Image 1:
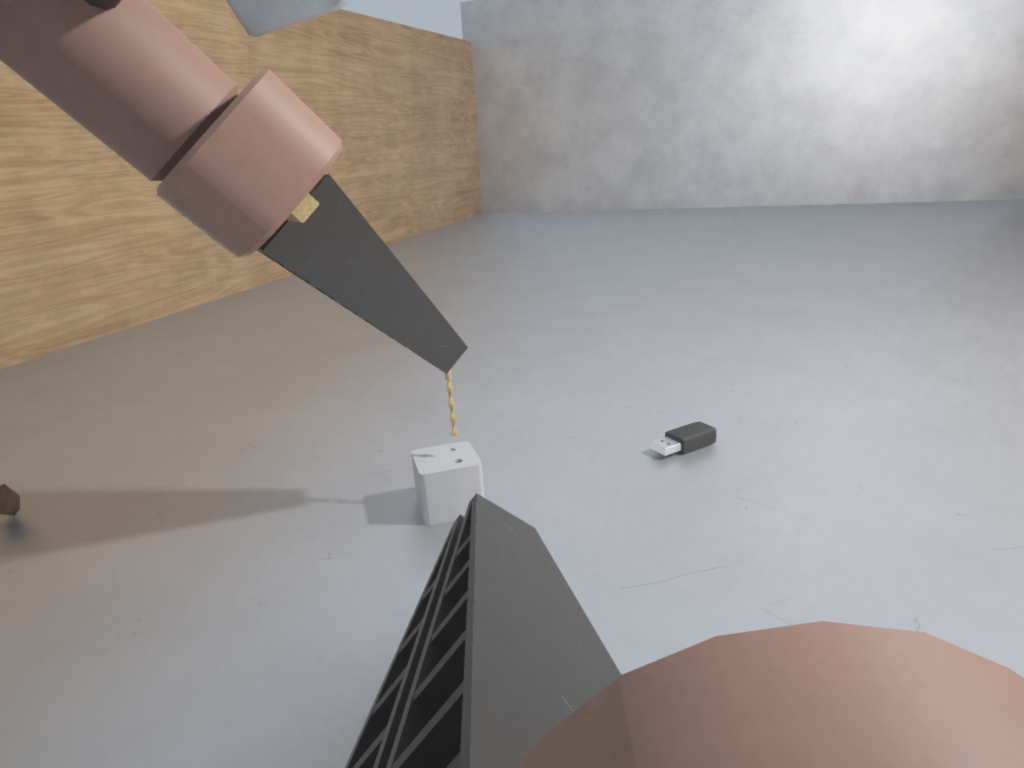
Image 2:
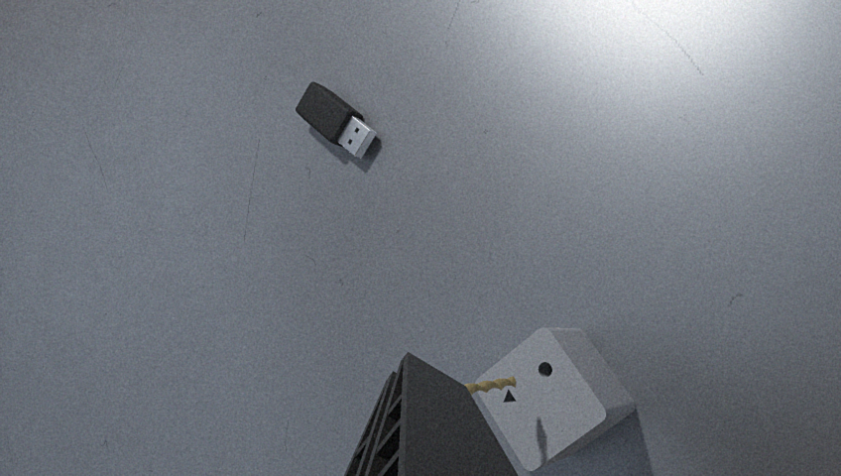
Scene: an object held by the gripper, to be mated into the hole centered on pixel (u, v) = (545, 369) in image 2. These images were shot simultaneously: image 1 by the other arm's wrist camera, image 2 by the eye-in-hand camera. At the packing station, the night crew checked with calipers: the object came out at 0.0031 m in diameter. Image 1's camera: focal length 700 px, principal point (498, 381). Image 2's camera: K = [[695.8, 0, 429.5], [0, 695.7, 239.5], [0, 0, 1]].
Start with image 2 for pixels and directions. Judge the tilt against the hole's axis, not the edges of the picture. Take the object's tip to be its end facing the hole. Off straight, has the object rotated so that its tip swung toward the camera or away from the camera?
Toward the camera

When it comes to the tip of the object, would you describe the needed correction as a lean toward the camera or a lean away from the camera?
Away

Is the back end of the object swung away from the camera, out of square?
Yes

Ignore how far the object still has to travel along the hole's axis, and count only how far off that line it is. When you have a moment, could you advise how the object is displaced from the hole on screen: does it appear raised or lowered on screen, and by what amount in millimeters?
Lowered, 2 mm

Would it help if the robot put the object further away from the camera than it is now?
No

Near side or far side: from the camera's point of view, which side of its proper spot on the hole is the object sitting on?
Far side
